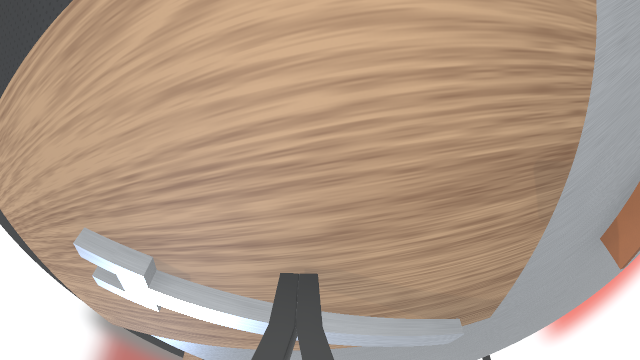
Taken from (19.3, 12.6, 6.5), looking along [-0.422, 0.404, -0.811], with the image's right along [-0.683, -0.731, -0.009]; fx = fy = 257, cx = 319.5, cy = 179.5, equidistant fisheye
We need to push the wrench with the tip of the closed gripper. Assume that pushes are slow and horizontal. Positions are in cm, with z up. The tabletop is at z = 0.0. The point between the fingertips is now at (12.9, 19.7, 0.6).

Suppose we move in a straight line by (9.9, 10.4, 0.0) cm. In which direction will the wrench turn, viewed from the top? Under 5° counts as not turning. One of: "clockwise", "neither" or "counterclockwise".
counterclockwise

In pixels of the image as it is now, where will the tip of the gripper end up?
(75, 246)

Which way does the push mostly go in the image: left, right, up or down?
left

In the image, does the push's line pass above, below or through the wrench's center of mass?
Above it

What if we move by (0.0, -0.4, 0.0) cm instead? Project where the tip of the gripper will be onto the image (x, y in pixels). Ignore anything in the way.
(306, 277)
